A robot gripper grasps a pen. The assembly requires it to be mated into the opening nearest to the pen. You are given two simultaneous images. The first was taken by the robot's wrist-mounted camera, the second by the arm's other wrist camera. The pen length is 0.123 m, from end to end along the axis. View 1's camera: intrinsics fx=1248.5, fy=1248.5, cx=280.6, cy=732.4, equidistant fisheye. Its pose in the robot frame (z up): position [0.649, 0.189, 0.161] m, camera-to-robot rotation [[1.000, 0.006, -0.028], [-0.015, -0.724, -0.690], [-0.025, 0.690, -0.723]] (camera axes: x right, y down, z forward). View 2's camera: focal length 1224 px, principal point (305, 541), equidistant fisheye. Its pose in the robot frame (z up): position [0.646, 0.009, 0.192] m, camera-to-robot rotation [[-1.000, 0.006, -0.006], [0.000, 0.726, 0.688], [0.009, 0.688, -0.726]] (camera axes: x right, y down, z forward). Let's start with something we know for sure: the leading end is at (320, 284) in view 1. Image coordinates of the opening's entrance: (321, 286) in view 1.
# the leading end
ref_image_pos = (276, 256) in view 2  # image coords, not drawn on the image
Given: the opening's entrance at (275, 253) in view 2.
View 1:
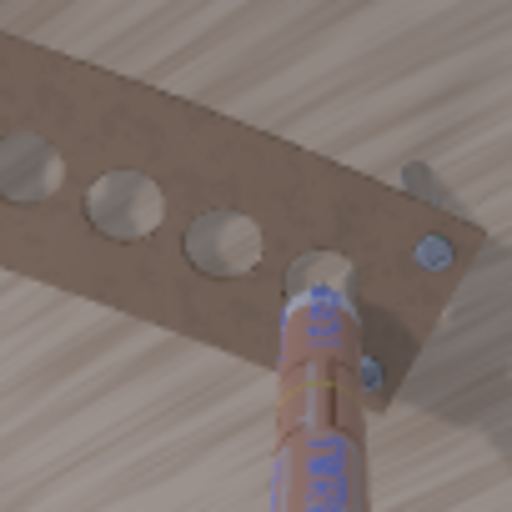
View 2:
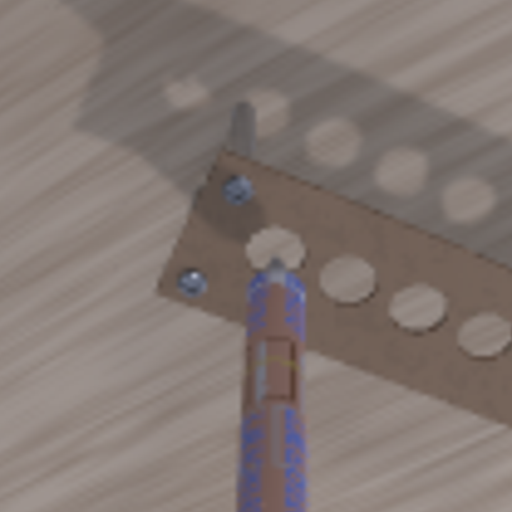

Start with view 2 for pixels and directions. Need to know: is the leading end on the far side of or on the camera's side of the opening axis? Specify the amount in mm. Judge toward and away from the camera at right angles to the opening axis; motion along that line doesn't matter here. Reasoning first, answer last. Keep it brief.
View 2: leading end at (276, 256), opening at (275, 253)
View 1: leading end at (320, 284), opening at (321, 286)
Let g be the gap along the axis, d the offset away from view 2's camera, and s the offset to the right in view 2
s ≈ 0.2 mm
In view 2 it looks 0.4 mm out along the axis: 0.5 g + 0.87 d = 0.4
In view 1 it looks -0.3 mm out along the axis: 0.39 g - 0.92 d - 0.04 s = -0.3
Solving: g = 0.1 mm, d = 0.4 mm
Answer: 0.4 mm to the far side

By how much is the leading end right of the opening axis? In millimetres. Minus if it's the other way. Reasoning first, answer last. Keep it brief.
Leading end at (276, 256), opening at (275, 253)
Gap along the axis ≈ 0.2 mm
Pushed straight in, it lands at (276, 255)
Its miss has a component of 1.2 px right
Scale that way ≈ 5.54 px/mm
Offset = 1.2 / 5.54 = 0.2 mm
Answer: 0.2

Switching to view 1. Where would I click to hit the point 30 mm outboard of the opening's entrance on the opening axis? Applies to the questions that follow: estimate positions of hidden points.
(322, 385)

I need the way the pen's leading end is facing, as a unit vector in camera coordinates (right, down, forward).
[0.02, -0.69, 0.73]

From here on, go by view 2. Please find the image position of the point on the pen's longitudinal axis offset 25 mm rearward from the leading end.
(275, 331)

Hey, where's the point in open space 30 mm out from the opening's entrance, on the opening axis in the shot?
(273, 345)

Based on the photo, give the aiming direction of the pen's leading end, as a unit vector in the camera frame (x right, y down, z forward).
[-0.01, -0.69, 0.72]

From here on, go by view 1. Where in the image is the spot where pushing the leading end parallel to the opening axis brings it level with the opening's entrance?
(320, 283)
